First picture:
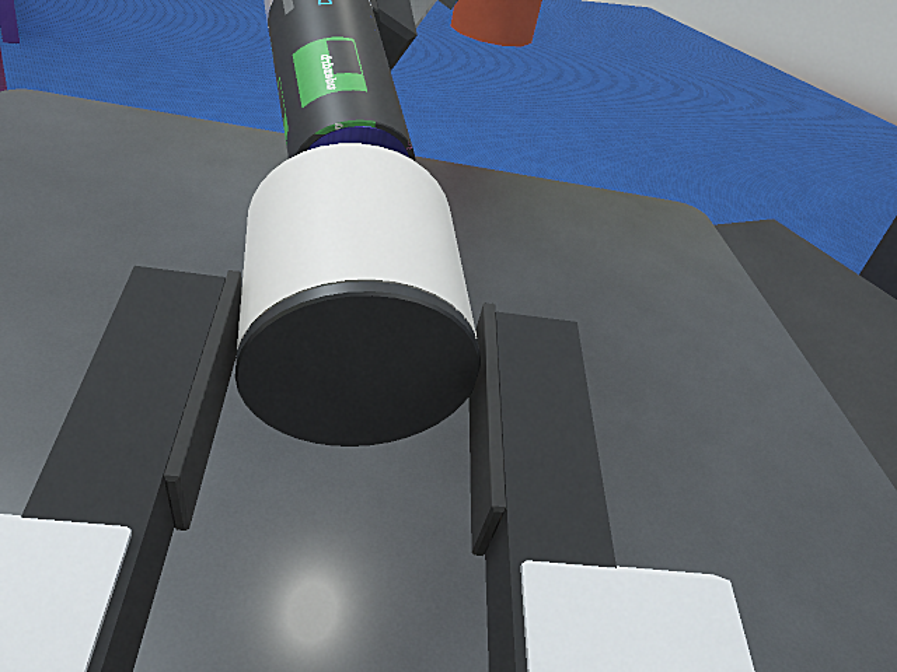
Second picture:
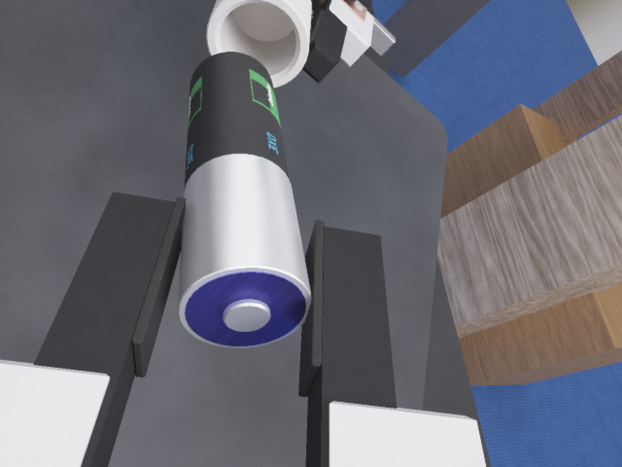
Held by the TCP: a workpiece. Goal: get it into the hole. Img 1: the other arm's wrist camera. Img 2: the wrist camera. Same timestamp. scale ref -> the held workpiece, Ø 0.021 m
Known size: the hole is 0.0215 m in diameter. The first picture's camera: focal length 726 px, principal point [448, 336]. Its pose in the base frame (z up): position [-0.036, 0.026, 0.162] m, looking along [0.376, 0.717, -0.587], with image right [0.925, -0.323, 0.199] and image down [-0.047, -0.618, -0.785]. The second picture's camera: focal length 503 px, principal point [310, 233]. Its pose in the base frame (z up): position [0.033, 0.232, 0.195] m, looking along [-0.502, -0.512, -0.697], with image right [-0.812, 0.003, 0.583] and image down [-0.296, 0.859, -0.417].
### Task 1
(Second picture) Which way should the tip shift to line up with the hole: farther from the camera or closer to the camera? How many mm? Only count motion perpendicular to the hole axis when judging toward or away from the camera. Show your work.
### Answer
The second picture: tip at [232, 90], hole at [257, 43]
The first picture: tip at [354, 172], hole at [351, 228]
Let g be the gap along the axis, d the offset away from the second picture's camera, and s the offset to the right in the second picture
s ≈ -3.6 mm
In the second picture it looks 12.6 mm out along the axis: 0.44 g + 0.9 d + 0.02 s = 12.6
In the first picture it looks 9.3 mm out along the axis: 0.64 g - 0.67 d + 0.37 s = 9.3
Solving: g = 20.7 mm, d = 3.9 mm
Answer: 3.9 mm closer
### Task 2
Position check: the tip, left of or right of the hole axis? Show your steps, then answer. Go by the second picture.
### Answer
Tip at [232, 90], hole at [257, 43]
Gap along the axis ≈ 20.8 mm
Pushed straight in, it lands at [242, 52]
Its miss has a component of 13.0 px left
Scale that way ≈ 3.63 px/mm
Offset = 13.0 / 3.63 = 3.6 mm
Answer: Left
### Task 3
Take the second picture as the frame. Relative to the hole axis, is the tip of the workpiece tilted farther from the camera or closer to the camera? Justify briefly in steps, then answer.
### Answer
If it were straight, the workpiece would be seen about 32° from end-on
It's seen about 29° from end-on
Its back end leans 32 - 29 = 3° closer to the camera, so its tip points farther from the camera
Answer: Farther
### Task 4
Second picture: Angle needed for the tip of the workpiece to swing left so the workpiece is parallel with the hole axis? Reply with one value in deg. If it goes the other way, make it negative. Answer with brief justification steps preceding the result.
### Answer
Tip at [232, 90]
50 mm back along its center line: [240, 225]
If it were straight, that would be at [195, 230]
The difference has a component of 42.9 px right
At about 5.48 px/mm, that's 42.9 / 5.48 = 7.8 mm
Its back end leans asin(7.8 / 50) = 9° that way, so its tip points left
Answer: -9
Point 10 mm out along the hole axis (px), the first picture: [348, 186]
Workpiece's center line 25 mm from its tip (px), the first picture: [333, 78]
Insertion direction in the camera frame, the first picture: [0.13, 0.74, -0.66]
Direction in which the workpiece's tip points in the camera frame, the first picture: [0.22, 0.82, -0.53]
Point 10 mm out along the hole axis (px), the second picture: [253, 60]
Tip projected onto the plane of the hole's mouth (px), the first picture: [361, 254]
